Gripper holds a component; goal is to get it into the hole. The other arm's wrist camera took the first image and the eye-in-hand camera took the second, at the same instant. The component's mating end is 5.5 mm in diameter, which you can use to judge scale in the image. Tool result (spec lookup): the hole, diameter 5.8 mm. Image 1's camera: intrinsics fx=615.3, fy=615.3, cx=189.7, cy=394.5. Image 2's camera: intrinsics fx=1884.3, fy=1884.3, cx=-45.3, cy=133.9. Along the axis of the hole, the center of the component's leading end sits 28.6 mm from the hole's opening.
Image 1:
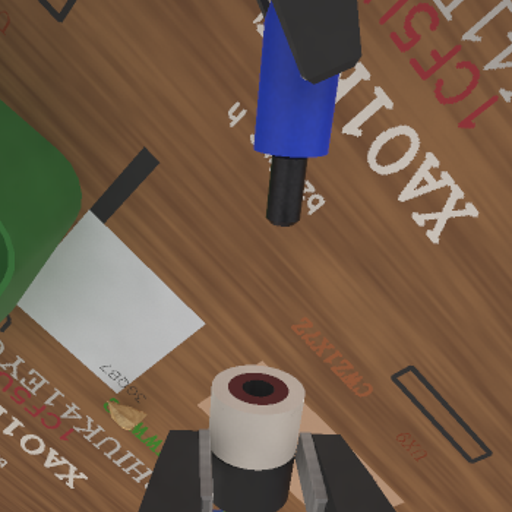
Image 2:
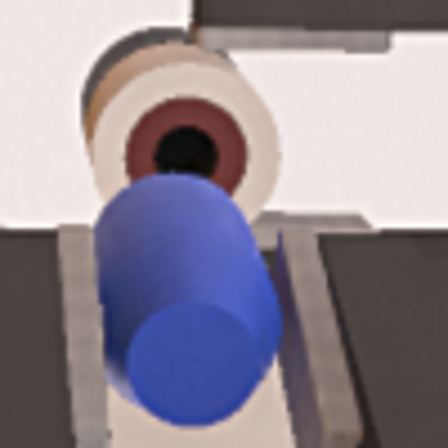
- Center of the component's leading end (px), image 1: (282, 223)
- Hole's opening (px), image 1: (258, 388)
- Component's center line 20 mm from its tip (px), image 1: (298, 84)
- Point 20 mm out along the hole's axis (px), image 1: (270, 283)
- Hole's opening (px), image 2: (186, 157)
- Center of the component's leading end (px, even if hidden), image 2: (163, 216)
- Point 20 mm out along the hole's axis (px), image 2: (211, 210)
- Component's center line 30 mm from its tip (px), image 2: (187, 339)
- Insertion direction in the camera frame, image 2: [0.02, -0.19, 0.98]
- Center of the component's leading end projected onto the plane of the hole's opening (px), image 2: (135, 139)
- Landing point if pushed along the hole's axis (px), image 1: (263, 375)

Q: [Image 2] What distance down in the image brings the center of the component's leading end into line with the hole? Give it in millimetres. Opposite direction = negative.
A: +2

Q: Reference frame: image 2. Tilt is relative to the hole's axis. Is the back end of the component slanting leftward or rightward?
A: It slants leftward.

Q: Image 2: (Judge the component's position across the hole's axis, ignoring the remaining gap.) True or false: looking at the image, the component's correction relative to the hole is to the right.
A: True

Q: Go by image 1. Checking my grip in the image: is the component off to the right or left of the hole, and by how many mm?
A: Right, 1 mm

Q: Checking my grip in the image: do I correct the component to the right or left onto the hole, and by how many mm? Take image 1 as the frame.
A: Left, 1 mm
